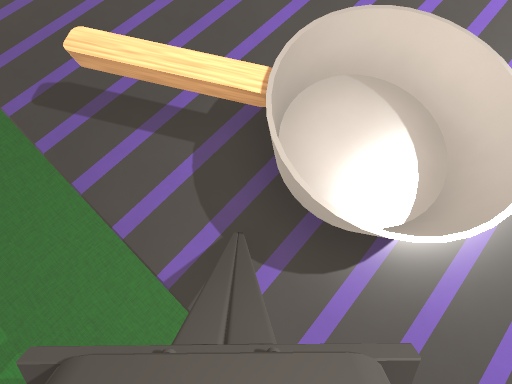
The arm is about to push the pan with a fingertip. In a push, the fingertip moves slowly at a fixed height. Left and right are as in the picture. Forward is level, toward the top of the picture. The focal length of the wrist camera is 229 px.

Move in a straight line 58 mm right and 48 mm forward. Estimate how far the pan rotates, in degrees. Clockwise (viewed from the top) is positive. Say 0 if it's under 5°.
0
